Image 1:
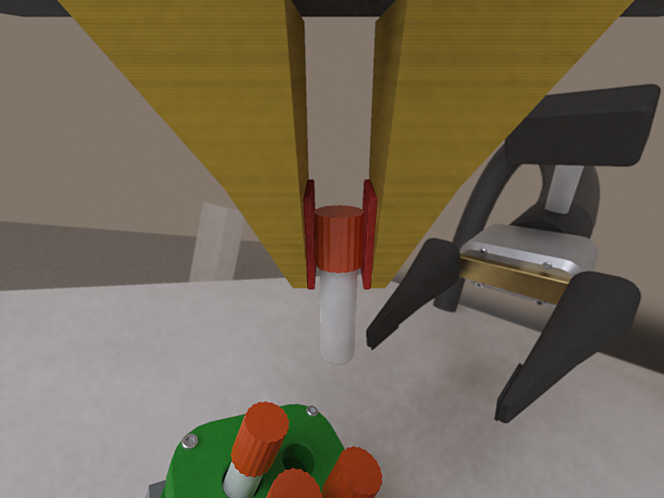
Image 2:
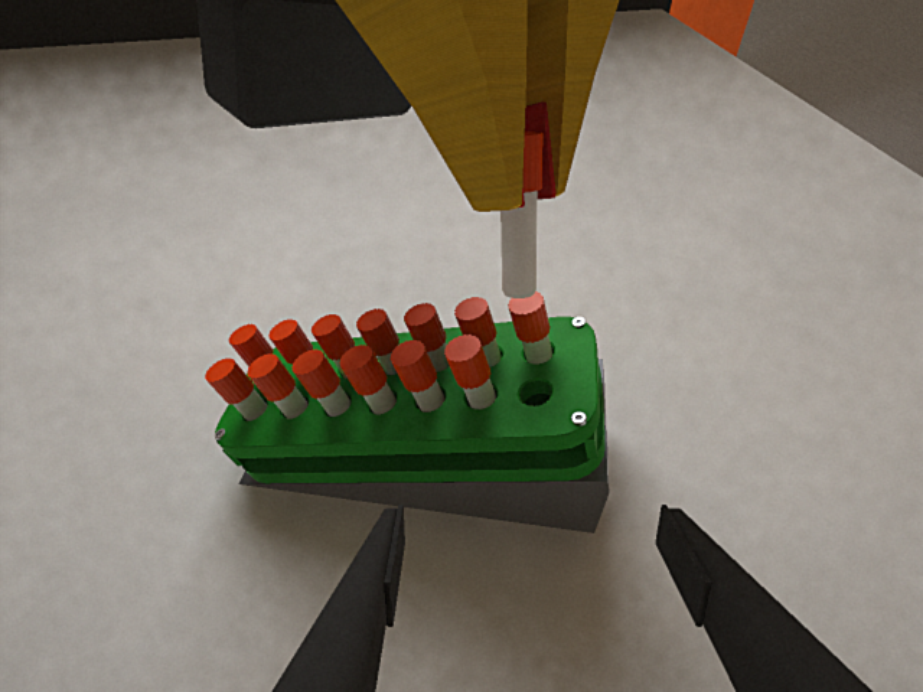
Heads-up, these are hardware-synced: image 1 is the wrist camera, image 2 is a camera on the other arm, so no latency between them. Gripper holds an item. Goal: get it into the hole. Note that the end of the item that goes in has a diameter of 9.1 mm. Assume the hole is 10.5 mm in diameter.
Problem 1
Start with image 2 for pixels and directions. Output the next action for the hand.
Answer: Tilt the item's tail end 14° left and 17° towards the camera, pivoting on its tip. Move the item 3.0 mm left and 0.9 mm towards the camera. Then push it straight in.
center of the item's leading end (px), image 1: (337, 354)
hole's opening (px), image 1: (299, 458)
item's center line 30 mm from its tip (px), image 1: (338, 251)
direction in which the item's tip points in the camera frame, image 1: [0.00, 0.93, 0.37]
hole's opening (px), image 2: (535, 391)
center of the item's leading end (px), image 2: (519, 293)
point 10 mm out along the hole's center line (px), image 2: (529, 370)
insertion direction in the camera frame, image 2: [0.27, 0.70, 0.66]
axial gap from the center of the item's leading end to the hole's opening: 39.2 mm
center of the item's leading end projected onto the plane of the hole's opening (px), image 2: (543, 387)
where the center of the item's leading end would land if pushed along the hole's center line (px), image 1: (291, 452)

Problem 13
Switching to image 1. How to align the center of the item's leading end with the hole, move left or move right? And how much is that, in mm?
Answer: right, 3.1 mm
